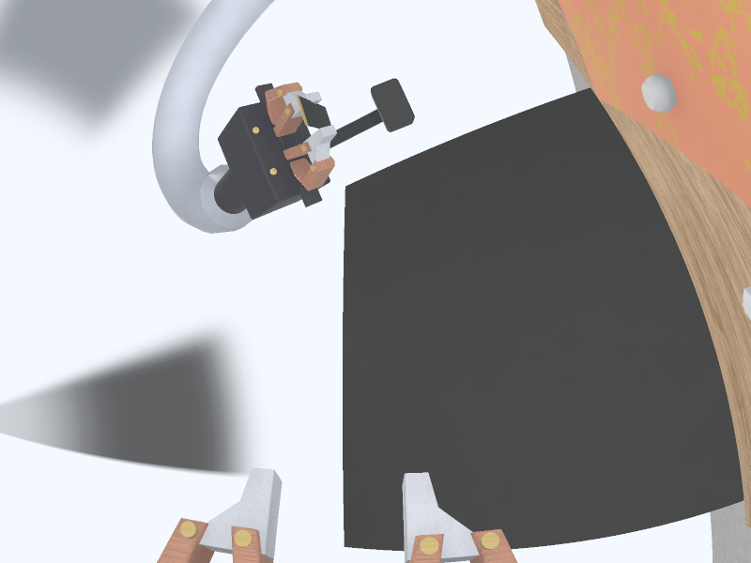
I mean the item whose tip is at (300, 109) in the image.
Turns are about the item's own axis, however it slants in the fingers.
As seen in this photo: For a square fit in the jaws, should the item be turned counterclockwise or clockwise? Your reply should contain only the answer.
counterclockwise
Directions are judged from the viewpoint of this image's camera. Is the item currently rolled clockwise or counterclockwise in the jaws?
clockwise
